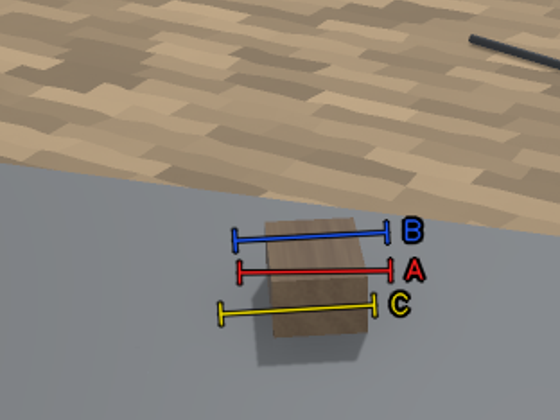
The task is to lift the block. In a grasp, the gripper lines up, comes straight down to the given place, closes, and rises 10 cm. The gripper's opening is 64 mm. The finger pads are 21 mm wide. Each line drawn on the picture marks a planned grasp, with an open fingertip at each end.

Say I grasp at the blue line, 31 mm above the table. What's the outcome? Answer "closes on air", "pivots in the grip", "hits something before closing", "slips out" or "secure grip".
closes on air
